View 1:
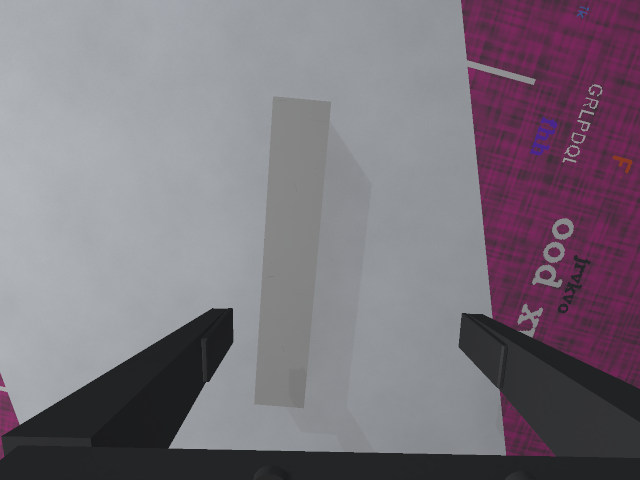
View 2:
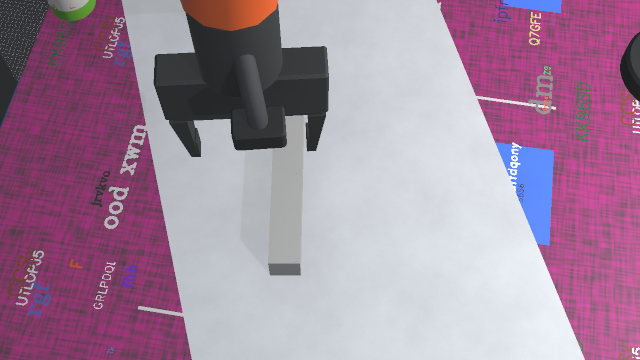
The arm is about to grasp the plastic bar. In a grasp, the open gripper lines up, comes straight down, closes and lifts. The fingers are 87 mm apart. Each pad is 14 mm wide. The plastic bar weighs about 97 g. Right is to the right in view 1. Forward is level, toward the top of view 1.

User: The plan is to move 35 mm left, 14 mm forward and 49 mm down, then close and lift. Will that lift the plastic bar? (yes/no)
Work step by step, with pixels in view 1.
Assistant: Open fingertips: [196, 260] and [353, 264]
Their height above the table: 8 mm
Way in: clear.
The fingers overlap it by 20 mm from their tips.
Width at the pads: 25 mm
Once gripped, the pads press on it head-on.
Weight: about 97 g
Center of mass: [292, 258], 4 mm horizontally from the middle of where it's gripped
The pads can hold that.
Answer: yes
